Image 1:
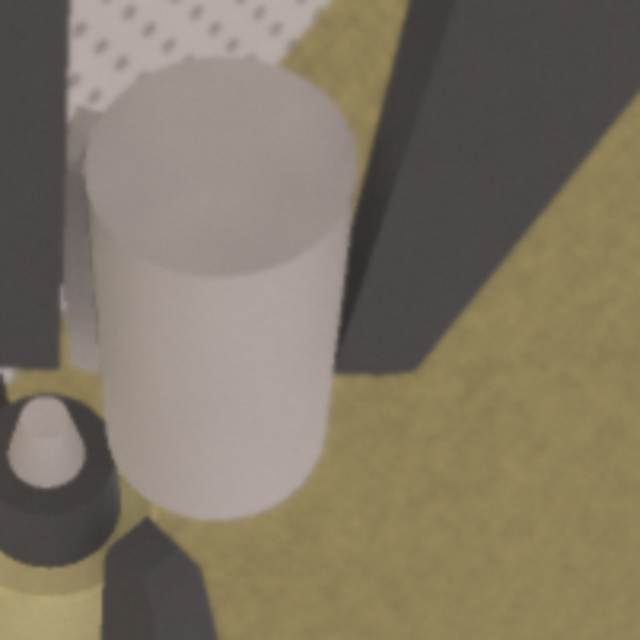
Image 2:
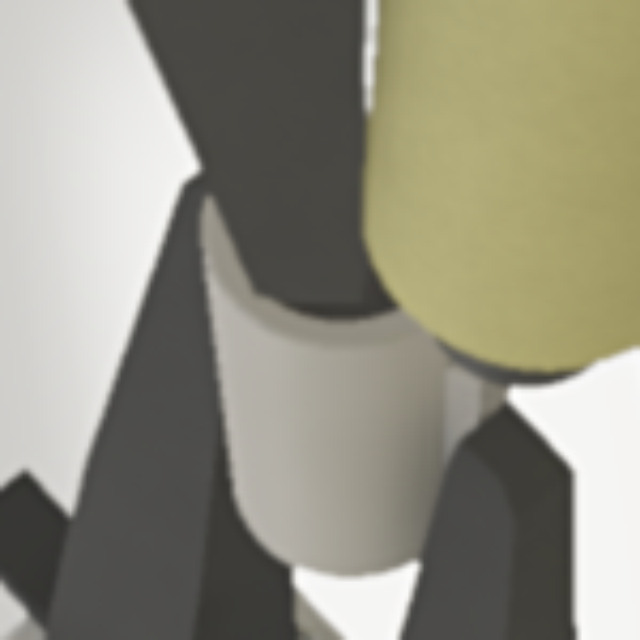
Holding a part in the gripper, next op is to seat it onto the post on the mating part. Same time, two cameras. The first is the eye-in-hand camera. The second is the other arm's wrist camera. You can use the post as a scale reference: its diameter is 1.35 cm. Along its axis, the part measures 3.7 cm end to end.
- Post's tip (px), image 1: [44, 417]
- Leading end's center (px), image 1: [215, 424]
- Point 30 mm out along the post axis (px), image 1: [35, 222]
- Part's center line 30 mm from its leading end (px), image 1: [218, 219]
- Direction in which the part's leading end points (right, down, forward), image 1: [0.08, 0.44, 0.90]
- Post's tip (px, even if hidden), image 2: [514, 351]
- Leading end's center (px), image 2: [343, 223]
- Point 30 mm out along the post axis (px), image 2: [478, 540]
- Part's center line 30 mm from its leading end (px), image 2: [351, 432]
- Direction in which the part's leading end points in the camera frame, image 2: [-0.02, -0.44, -0.90]
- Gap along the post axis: 1.3 mm
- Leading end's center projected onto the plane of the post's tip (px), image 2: [344, 212]
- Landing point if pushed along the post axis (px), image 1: [214, 431]
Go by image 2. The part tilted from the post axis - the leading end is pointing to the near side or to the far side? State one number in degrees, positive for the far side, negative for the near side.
0.8
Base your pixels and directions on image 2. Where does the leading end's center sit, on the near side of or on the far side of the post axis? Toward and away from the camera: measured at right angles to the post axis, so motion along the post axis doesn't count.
Far side
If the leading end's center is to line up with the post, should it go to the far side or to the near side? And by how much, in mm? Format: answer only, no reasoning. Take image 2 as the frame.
Near side, 8.5 mm
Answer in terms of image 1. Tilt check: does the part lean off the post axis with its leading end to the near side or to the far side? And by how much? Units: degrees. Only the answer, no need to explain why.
Near side, 1.2°
